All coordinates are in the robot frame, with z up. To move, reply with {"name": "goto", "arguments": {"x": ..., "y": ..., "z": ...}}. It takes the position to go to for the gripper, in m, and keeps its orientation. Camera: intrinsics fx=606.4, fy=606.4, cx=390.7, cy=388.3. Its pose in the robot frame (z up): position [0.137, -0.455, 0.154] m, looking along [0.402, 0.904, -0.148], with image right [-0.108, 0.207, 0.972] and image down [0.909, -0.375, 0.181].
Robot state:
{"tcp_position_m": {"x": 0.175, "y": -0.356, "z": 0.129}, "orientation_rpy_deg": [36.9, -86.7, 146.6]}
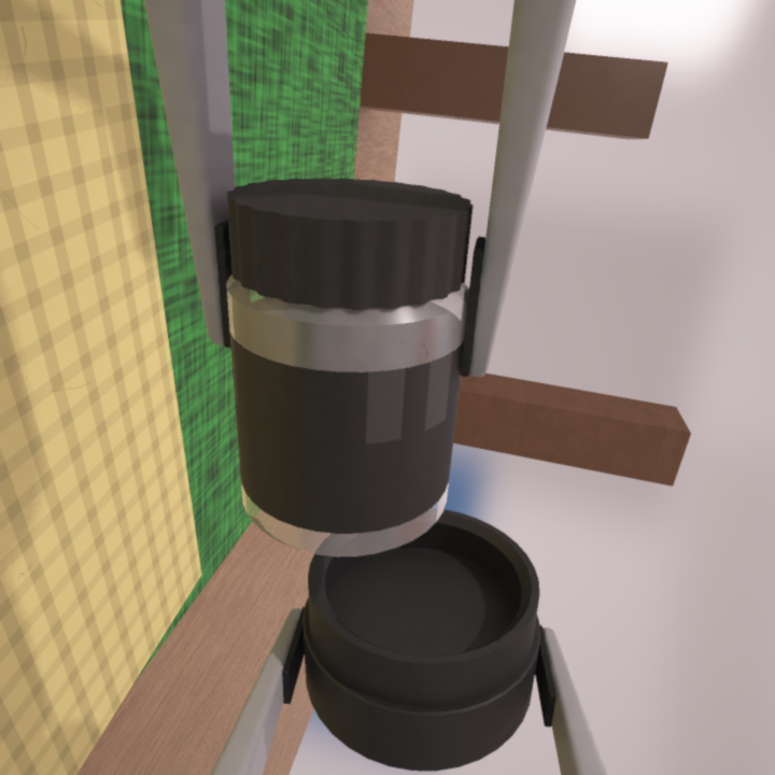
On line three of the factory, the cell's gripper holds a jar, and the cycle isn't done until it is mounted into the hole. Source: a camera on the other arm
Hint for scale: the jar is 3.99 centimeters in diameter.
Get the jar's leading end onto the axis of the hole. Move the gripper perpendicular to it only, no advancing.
{"name": "goto", "arguments": {"x": 0.174, "y": -0.342, "z": 0.143}}
